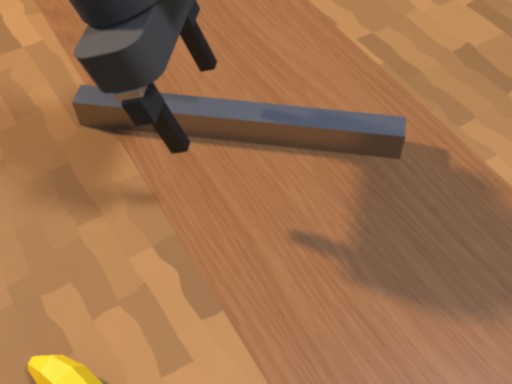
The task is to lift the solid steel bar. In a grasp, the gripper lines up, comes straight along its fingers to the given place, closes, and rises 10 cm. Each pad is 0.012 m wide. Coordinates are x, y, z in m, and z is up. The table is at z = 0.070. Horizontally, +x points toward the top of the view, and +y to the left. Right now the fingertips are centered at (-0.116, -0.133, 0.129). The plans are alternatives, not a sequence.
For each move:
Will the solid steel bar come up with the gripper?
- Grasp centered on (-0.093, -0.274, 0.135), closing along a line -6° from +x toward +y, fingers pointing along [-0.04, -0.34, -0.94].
No
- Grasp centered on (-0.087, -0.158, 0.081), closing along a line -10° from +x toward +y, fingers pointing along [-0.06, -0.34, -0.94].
Yes
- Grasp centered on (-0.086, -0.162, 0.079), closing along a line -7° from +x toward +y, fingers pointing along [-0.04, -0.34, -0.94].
Yes
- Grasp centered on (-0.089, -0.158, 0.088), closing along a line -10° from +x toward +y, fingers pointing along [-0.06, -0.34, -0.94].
Yes
